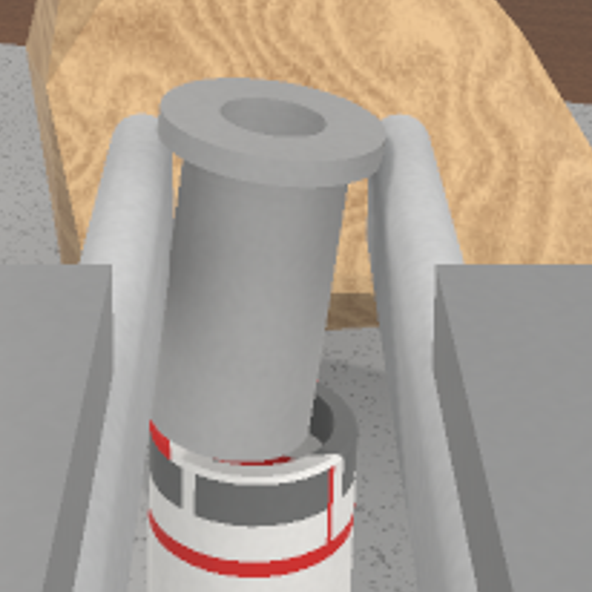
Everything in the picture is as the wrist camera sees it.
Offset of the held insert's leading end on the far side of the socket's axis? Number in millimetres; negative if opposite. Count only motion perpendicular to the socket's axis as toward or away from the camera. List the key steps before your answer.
Tip at x=229, y=415, socket at x=254, y=419
Gap along the axis ≈ 2.2 mm
Pushed straight in, it lands at x=228, y=440
Its miss has a component of 21.6 px to the near side
Scale that way ≈ 6.91 px/mm
Offset = 21.6 / 6.91 = 3.1 mm
Answer: -3.1

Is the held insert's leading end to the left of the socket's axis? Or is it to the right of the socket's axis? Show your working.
Tip at x=229, y=415, socket at x=254, y=419
Gap along the axis ≈ 2.2 mm
Pushed straight in, it lands at x=228, y=440
Its miss has a component of 24.6 px left
Scale that way ≈ 12.42 px/mm
Offset = 24.6 / 12.42 = 2.0 mm
Answer: left
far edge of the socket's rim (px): x=254, y=376
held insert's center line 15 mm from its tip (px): x=255, y=240
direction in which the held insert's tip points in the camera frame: [-0.14, 0.97, 0.21]
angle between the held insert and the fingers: 91°
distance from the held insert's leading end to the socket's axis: 3.7 mm
